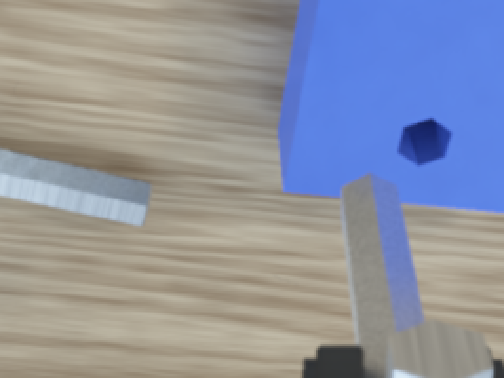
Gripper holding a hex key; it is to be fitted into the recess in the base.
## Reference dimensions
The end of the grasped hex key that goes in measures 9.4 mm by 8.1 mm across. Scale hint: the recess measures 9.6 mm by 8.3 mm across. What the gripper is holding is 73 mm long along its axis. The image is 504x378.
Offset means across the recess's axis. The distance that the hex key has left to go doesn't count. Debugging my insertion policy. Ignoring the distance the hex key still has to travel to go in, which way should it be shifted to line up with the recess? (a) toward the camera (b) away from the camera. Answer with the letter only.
b
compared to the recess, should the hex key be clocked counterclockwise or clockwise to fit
clockwise
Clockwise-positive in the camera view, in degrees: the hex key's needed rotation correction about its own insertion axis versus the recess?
9°
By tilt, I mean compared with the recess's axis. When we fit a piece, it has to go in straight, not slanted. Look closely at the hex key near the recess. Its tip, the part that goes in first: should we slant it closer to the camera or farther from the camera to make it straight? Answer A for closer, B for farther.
A
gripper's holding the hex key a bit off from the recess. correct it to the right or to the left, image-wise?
to the right
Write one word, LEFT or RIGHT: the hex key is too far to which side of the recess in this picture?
LEFT
